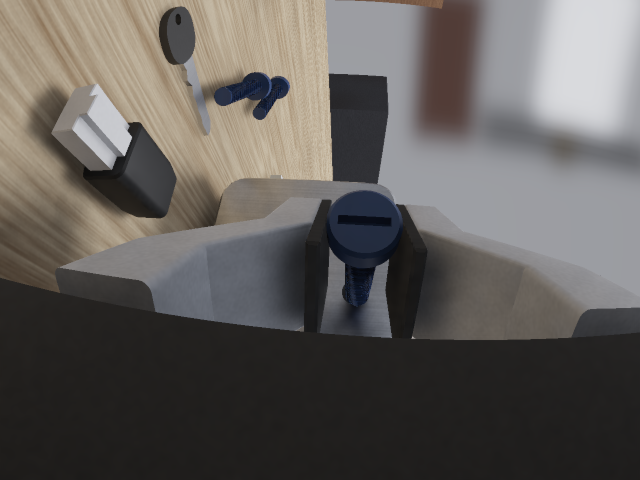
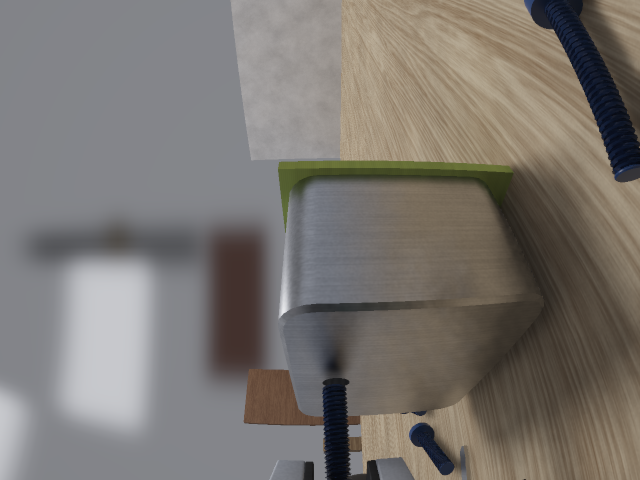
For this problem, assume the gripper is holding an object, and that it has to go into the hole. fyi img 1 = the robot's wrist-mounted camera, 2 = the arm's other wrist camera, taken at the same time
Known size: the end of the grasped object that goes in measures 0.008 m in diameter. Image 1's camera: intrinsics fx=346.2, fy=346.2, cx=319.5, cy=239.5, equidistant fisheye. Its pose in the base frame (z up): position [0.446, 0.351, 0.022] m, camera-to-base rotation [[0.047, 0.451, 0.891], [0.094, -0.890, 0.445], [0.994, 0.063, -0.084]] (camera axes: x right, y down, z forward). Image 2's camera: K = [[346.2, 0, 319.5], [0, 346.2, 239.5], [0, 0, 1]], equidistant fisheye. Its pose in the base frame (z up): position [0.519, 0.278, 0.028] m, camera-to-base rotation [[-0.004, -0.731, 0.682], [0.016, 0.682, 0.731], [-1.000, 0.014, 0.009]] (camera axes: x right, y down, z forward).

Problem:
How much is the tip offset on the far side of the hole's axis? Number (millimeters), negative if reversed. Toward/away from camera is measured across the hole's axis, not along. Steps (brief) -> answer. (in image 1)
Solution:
Image 1: tip at [357, 295], hole at [355, 292]
Image 2: tip at [334, 387], hole at [336, 382]
Let g be the gap along the axis, d the offset away from image 1's camera, and s the offset to the right in image 1
s ≈ 0.9 mm
In image 1 it looks -0.9 mm out along the axis: 0.3 g + 0.95 d - 0.01 s = -0.9
In image 2 it looks 1.7 mm out along the axis: 0.94 g + 0.34 d - 0.05 s = 1.7
Solving: g = 2.5 mm, d = -1.7 mm
=> -1.7
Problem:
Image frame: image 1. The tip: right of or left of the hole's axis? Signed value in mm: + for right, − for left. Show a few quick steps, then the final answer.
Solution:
Tip at [357, 295], hole at [355, 292]
Gap along the axis ≈ 2.5 mm
Pushed straight in, it lands at [356, 297]
Its miss has a component of 2.6 px right
Scale that way ≈ 2.94 px/mm
Offset = 2.6 / 2.94 = 0.9 mm
=> 0.9
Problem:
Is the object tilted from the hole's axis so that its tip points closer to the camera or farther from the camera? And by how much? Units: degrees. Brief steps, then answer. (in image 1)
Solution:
If it were straight, the object would be seen about 17° from end-on
It's seen about 16° from end-on
Its tail end leans 17 - 16 = 1° closer to the camera, so its tip points farther from the camera
=> 1° farther
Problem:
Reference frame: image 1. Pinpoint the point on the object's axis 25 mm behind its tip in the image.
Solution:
[359, 269]
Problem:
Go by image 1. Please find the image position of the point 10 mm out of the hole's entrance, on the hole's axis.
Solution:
[356, 282]
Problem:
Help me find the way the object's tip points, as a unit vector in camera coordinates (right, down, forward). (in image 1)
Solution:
[0.07, 0.42, 0.90]
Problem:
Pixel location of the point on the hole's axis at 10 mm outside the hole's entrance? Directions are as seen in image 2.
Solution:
[336, 411]
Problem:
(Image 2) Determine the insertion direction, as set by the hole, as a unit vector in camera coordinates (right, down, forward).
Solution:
[0.00, -0.72, 0.69]
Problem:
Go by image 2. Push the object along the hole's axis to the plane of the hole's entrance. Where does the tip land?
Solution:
[334, 380]
